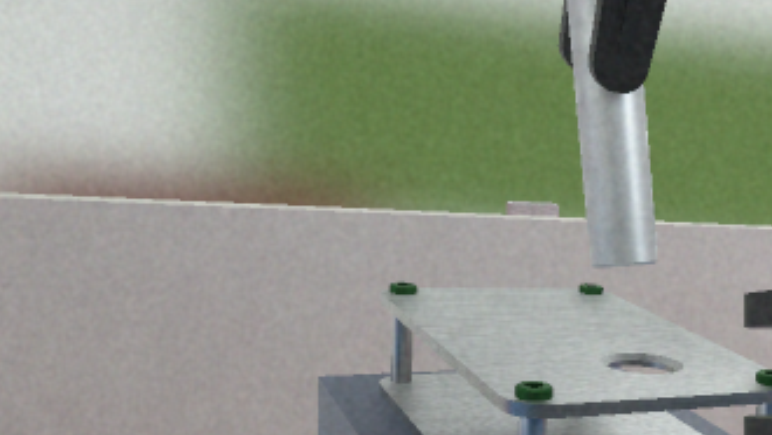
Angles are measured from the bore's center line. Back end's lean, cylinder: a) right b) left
b
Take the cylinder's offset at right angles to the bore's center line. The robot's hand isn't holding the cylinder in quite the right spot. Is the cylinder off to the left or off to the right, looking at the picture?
It's off to the left.
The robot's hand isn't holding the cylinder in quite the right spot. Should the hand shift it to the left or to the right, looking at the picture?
It should shift it to the right.
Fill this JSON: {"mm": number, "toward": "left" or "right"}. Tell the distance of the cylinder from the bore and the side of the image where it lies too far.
{"mm": 5, "toward": "left"}
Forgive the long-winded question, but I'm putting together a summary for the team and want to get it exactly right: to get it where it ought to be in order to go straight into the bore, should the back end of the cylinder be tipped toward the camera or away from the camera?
Toward
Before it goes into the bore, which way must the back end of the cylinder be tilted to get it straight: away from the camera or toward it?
The back end must be tilted 8° toward the camera.
